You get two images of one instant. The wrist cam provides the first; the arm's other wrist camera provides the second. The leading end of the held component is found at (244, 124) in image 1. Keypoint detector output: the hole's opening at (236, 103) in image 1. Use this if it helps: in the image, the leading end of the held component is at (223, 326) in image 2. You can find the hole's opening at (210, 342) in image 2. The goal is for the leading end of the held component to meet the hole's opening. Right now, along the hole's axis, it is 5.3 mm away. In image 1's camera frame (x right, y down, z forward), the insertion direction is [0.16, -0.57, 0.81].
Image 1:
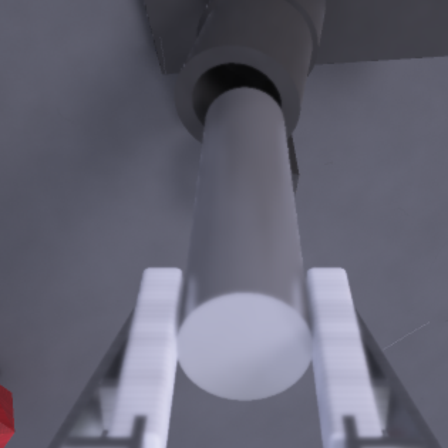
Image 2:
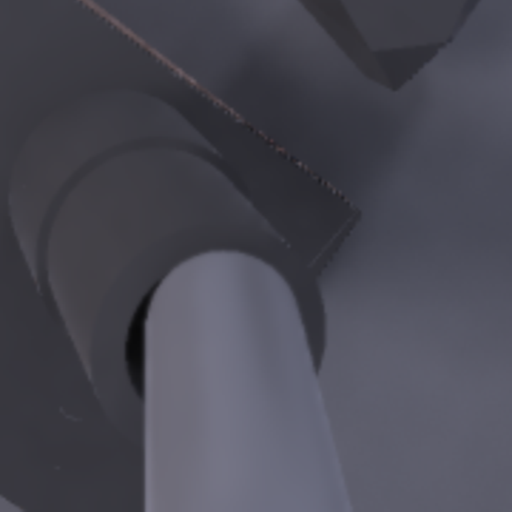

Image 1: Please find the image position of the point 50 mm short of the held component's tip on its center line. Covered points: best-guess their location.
(244, 213)
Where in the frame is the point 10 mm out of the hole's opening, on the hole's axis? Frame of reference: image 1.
(230, 122)
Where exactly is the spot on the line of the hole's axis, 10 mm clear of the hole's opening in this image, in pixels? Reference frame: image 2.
(229, 372)
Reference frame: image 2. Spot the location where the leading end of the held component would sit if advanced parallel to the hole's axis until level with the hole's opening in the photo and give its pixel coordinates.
(213, 311)
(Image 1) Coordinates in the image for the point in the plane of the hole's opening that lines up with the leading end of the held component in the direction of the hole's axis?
(247, 115)
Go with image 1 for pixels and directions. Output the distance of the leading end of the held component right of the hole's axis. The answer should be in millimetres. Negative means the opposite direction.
4.0
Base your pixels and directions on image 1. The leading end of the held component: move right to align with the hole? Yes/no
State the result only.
No
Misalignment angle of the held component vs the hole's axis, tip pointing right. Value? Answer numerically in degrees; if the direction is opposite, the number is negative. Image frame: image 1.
-6.3
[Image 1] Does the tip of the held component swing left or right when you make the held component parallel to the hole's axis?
Right
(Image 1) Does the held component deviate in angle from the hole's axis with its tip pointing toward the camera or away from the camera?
Away
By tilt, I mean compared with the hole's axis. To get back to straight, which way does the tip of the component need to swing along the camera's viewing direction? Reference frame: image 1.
Toward the camera
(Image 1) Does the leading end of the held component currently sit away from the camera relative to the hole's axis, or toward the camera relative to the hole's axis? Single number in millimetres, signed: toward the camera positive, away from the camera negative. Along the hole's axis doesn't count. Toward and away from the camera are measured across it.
-2.6
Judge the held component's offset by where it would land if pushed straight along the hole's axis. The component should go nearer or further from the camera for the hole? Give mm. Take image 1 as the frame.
Nearer, 2.6 mm.
